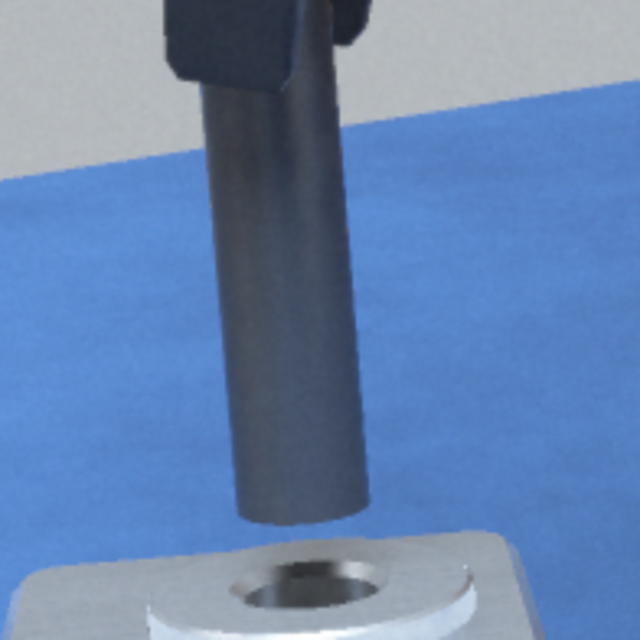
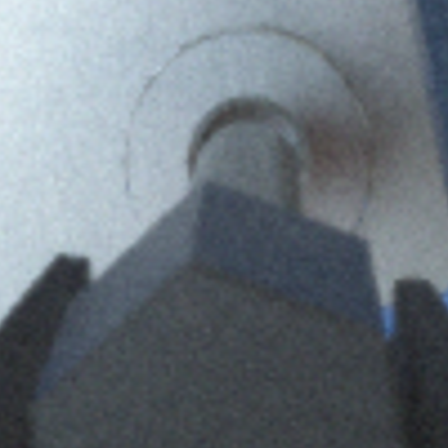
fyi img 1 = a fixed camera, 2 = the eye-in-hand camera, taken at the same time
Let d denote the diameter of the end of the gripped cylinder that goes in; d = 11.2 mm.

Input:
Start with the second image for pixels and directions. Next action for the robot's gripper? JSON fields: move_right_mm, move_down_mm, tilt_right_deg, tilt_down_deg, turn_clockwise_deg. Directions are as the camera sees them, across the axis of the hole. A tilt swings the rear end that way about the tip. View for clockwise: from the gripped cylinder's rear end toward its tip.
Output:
{"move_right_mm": 0.0, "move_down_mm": 0.0, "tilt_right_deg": 0, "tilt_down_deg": 0, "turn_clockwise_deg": 0}
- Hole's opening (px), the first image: [309, 584]
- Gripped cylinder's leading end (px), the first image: [303, 506]
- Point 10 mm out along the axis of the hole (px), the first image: [300, 469]
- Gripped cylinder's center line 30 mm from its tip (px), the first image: [273, 153]
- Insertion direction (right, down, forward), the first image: [0.08, 0.98, 0.17]
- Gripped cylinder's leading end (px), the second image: [247, 178]
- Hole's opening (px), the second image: [248, 160]
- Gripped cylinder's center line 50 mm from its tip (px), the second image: [234, 386]
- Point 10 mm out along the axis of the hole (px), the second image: [247, 187]
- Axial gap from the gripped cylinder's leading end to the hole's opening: 6.8 mm
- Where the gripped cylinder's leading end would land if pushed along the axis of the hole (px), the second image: [248, 161]
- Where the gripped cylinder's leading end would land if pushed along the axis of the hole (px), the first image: [309, 584]
